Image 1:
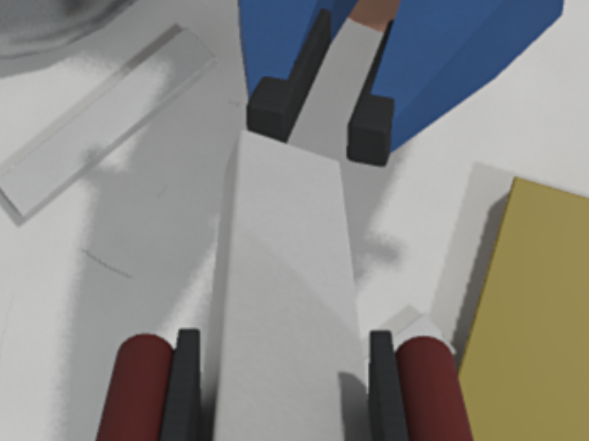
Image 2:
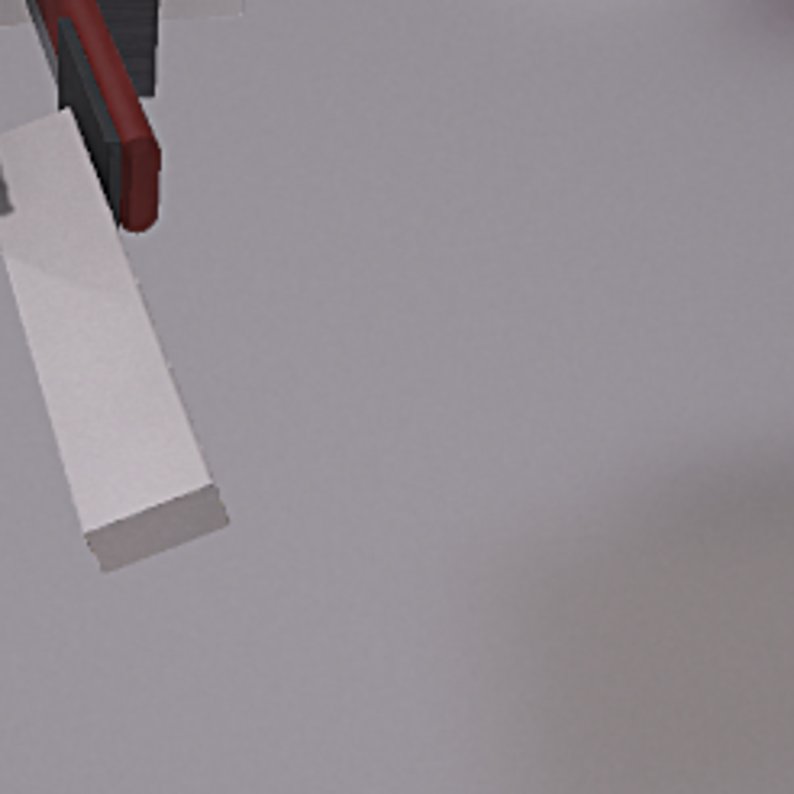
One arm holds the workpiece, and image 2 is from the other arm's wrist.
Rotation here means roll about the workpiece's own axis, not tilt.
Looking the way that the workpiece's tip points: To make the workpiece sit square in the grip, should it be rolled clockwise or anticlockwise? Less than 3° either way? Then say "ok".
anticlockwise

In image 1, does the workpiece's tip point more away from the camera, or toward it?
away

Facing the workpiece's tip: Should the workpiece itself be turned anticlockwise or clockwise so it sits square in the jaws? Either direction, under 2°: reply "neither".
clockwise

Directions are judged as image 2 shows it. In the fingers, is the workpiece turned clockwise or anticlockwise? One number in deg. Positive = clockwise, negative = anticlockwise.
-20
